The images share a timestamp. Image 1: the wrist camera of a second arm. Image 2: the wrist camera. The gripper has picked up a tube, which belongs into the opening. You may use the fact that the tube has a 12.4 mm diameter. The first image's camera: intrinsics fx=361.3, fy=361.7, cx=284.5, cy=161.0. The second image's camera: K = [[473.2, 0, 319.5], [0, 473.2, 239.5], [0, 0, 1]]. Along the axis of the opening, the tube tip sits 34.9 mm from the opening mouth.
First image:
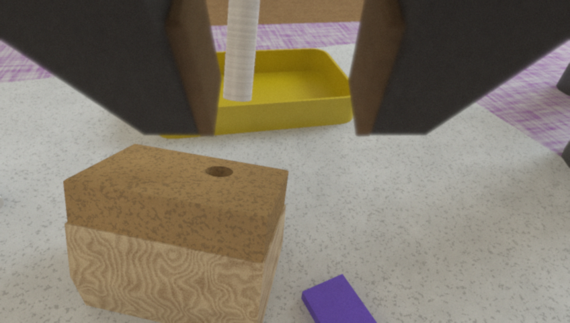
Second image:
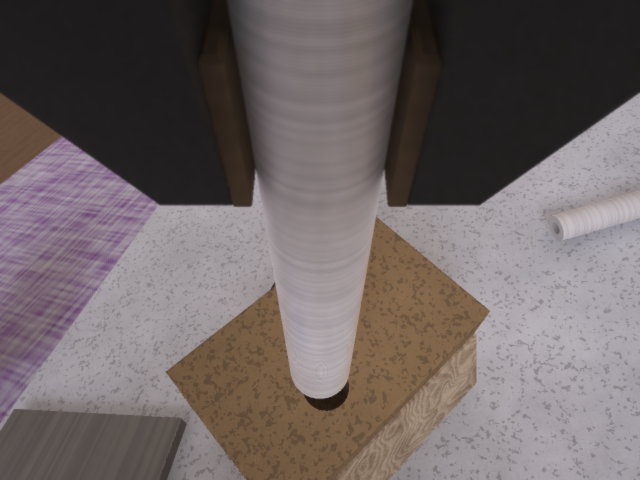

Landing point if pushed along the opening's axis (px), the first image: (232, 170)
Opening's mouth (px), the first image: (219, 171)
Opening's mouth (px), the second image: (325, 386)
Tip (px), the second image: (319, 368)
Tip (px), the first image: (237, 98)
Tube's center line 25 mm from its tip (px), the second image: (319, 321)
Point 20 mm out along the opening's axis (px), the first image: (221, 130)
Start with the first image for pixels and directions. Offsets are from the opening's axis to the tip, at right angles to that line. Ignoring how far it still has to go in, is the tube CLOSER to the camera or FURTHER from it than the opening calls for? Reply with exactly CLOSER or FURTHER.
FURTHER
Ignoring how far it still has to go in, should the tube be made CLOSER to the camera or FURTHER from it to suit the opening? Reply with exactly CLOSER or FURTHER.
CLOSER
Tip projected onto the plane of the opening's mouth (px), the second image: (319, 408)
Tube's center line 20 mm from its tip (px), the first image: (240, 51)
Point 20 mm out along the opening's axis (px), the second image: (326, 363)
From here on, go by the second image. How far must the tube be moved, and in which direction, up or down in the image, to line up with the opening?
5.9 mm up
